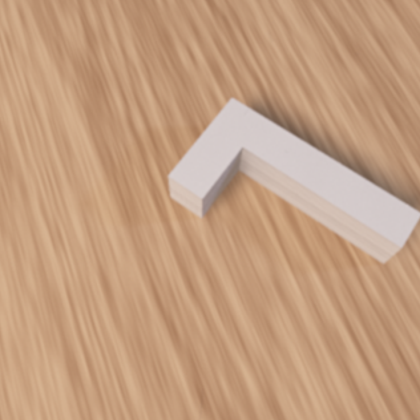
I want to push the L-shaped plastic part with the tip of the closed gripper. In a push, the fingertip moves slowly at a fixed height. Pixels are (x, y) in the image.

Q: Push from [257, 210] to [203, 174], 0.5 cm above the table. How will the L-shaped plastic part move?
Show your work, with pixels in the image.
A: In the image, it goes mostly left.
The center of mass is at [282, 177]. Projected to the push's height, it's at [280, 183].
The push's line passes below the center of mass.
Pushing left, below the center of mass, turns it clockwise.
Answer: It slides, and turns clockwise by about 15° (seen from above).
